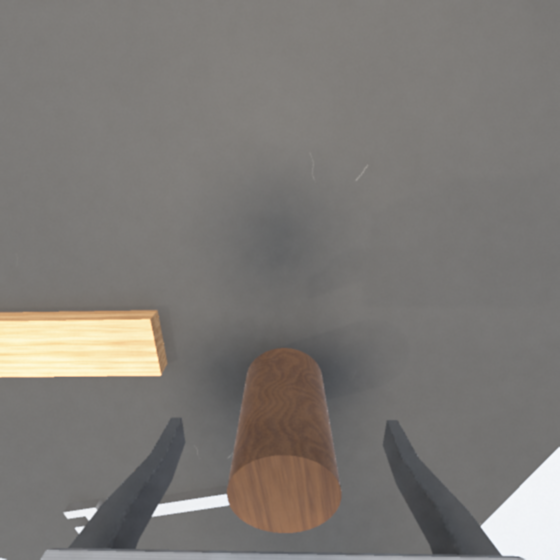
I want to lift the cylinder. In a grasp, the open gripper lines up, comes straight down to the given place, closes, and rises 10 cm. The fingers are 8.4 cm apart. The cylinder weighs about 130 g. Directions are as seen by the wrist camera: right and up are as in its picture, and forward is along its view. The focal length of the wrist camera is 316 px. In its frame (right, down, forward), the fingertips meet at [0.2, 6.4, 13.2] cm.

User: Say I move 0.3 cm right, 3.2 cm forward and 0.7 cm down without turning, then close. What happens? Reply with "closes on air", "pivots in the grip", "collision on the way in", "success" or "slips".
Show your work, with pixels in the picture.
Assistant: Open fingertips: [207, 415] and [369, 417]
Their height above the table: 6.5 cm
Way in: clear.
The fingers overlap it by 2.1 cm from their tips.
They meet a corner or a slope.
That's too steep for friction to hold.
Answer: slips
